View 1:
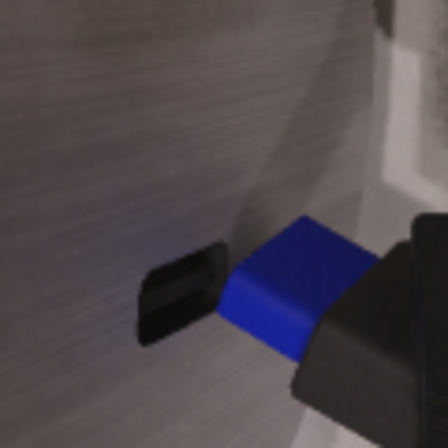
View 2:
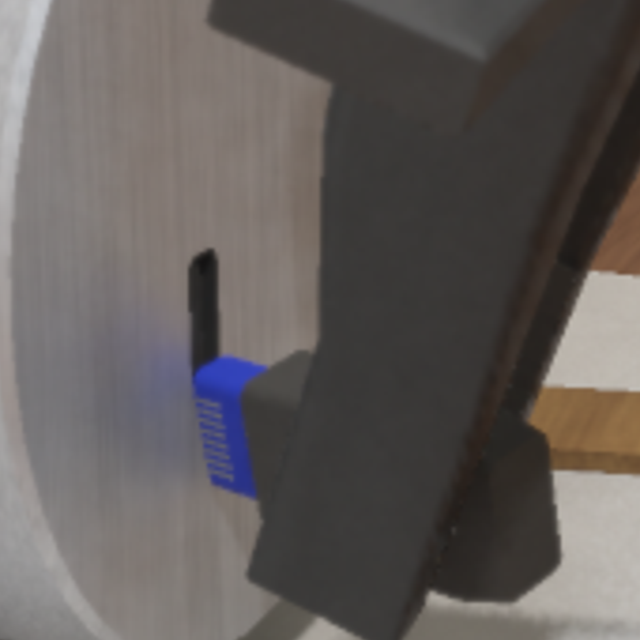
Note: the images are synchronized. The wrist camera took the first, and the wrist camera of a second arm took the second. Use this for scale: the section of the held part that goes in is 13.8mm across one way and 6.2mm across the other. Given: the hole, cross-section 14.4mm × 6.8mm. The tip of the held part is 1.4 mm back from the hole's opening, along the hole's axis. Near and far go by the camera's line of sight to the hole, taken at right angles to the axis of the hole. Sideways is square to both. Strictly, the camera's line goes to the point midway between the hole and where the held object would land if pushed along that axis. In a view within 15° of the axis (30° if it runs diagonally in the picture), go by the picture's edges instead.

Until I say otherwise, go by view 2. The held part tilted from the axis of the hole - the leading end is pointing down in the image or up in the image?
up
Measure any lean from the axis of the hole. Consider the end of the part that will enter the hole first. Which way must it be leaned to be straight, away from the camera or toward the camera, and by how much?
Toward the camera, 19°
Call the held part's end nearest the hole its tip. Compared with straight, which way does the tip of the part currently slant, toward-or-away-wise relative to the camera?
Away from the camera
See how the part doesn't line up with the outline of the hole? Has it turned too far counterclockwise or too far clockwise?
counterclockwise
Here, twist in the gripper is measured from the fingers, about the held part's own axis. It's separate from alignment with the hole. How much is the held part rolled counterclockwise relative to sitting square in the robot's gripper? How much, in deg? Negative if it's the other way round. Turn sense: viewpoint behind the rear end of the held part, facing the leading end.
-1
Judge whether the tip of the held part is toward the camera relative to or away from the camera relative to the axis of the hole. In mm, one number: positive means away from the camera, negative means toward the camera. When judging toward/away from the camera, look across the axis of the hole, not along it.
4
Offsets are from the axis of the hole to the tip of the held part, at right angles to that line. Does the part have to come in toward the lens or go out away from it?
in
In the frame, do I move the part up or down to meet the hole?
up
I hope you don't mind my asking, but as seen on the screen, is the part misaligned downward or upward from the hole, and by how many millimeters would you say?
Downward, 10 mm
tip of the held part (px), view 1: [261, 262]
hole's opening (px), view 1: [185, 292]
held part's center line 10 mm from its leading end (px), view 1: [357, 318]
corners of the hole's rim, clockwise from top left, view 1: [139, 274], [229, 236], [225, 307], [135, 352]
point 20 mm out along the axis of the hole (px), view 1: [414, 346]
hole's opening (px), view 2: [204, 319]
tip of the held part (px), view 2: [220, 420]
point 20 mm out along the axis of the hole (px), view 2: [384, 337]
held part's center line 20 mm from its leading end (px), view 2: [362, 465]
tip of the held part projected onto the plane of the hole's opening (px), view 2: [209, 419]
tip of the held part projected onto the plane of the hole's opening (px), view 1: [248, 259]
